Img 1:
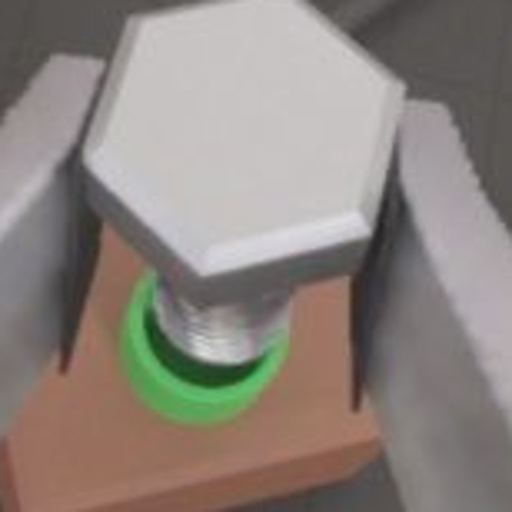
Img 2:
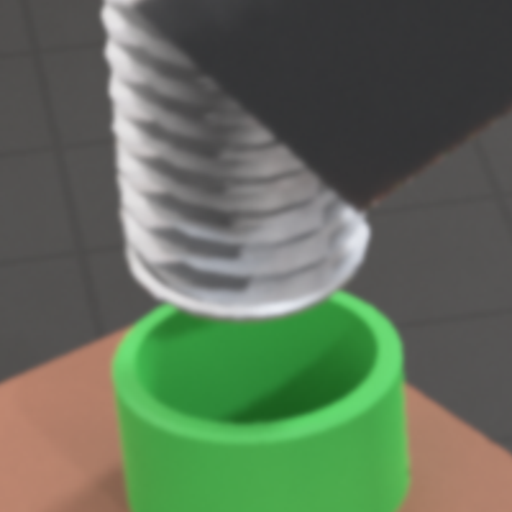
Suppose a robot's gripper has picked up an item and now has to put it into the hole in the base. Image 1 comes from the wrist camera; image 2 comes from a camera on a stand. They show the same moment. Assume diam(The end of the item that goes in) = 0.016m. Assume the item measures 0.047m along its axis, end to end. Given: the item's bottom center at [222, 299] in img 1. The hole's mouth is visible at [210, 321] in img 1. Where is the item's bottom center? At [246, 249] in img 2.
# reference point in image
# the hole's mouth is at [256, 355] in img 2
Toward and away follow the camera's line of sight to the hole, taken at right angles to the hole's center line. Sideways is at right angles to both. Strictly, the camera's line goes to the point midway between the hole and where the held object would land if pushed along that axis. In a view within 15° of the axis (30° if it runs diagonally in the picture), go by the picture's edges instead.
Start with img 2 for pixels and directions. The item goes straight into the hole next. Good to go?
Not yet. Tilt the item's tail end 7.5° away from the camera, pivoting on its bottom. Then push it straight in.
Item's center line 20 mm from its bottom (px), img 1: [231, 232]
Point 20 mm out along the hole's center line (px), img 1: [242, 263]
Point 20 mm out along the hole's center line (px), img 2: [230, 84]
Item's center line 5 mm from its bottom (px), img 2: [242, 187]
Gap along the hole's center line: 8 mm
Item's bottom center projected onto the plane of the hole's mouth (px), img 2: [256, 355]
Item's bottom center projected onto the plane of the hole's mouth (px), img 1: [210, 321]
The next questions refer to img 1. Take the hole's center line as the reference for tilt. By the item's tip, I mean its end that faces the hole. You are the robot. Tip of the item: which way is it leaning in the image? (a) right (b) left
a
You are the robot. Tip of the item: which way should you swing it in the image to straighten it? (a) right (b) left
b
